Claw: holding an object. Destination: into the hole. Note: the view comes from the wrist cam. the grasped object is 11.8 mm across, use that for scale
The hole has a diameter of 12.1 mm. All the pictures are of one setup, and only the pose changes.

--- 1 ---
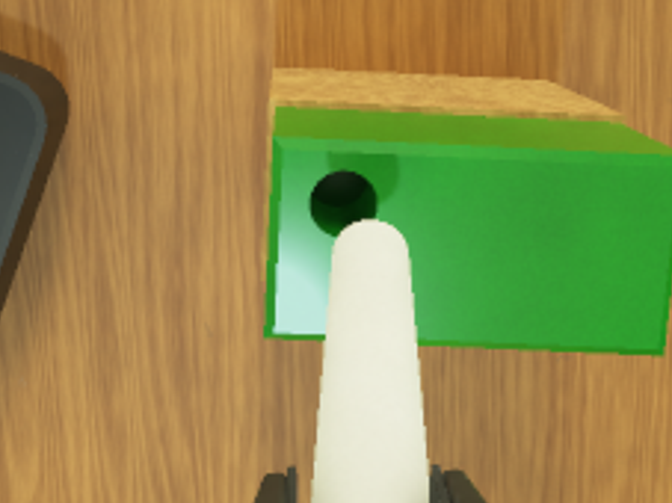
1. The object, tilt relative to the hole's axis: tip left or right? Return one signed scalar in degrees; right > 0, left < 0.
4
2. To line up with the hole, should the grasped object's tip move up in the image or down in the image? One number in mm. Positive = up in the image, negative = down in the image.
3
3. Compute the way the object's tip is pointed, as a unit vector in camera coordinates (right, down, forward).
[0.07, -0.32, 0.95]
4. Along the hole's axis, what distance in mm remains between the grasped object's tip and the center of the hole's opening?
Unclear from nearly end-on: probably 12 to 32 mm. A look from the side would help.

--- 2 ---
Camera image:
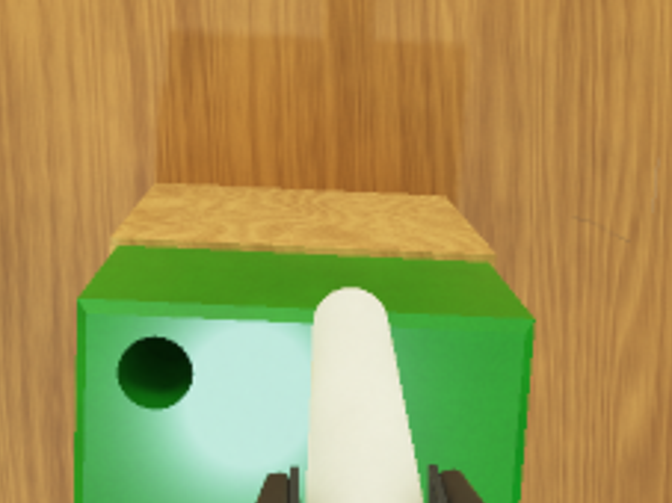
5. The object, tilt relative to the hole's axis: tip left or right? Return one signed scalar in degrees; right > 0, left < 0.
2
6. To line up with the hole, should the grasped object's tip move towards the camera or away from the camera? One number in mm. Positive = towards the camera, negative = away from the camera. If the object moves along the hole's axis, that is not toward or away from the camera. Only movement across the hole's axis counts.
-11
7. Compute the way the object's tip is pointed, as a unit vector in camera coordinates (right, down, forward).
[0.03, -0.15, 0.99]
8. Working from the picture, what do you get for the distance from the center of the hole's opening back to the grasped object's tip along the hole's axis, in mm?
0 mm

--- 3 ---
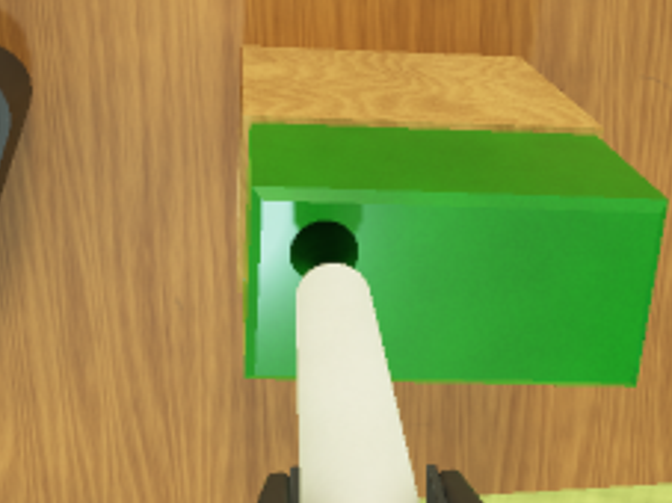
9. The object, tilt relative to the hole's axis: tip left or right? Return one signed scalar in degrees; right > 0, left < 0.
1
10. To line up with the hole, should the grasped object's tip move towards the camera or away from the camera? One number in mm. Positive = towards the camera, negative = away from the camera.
0
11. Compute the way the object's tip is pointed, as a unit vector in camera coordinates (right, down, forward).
[0.00, -0.21, 0.98]
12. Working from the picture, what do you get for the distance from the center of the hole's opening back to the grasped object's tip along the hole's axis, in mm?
19 mm

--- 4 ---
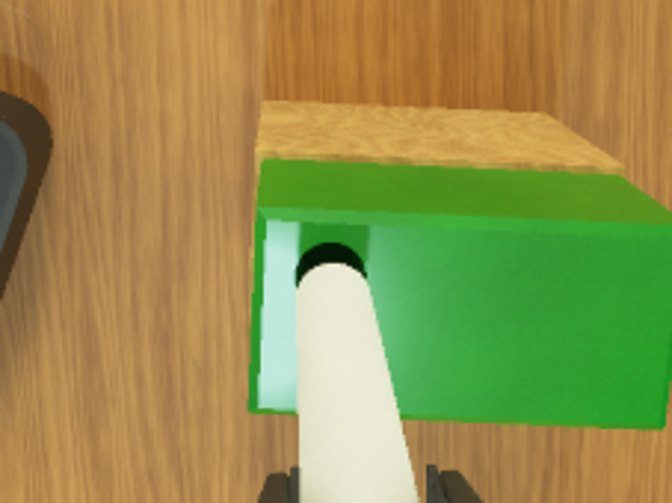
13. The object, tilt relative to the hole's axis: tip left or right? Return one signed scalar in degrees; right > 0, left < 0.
0
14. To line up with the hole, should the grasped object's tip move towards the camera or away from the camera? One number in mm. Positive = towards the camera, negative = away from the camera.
0
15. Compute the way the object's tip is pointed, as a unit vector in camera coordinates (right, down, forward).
[0.00, -0.21, 0.98]
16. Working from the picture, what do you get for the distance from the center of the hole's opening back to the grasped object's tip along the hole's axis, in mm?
11 mm
